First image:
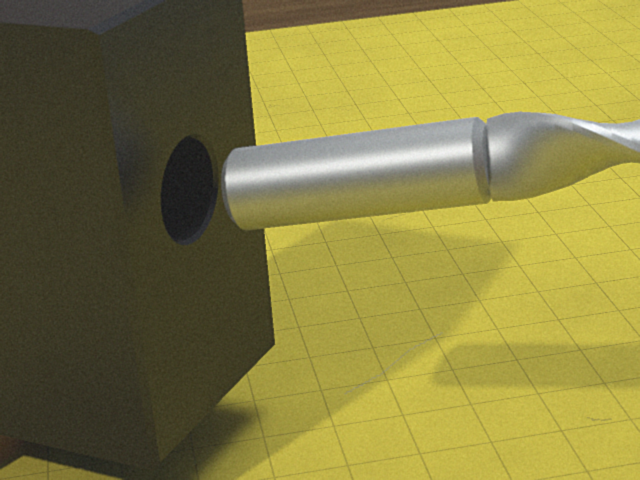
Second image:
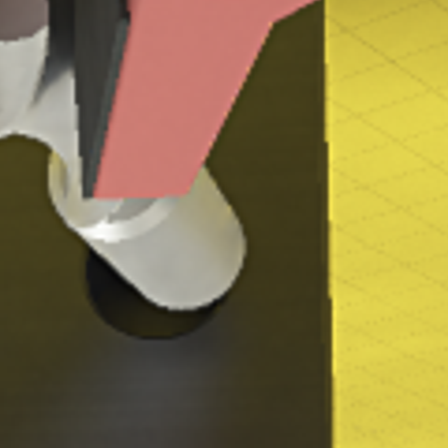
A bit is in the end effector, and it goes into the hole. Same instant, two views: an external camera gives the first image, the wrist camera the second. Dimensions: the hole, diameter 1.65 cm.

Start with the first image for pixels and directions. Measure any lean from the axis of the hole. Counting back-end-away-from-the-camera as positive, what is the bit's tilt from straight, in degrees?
6 degrees

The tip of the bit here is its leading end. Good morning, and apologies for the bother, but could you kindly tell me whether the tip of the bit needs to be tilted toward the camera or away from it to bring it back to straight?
Away

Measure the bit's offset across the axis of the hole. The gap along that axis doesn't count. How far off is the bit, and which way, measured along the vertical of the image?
1 mm toward the top

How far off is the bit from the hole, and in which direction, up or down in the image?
1 mm up

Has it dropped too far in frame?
No

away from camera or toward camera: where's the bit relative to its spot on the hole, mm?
toward camera, 4 mm

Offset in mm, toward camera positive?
4 mm

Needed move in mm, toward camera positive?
-4 mm

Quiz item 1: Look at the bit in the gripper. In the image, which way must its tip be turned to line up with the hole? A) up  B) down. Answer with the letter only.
A

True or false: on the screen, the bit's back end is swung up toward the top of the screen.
True

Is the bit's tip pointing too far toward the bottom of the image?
Yes
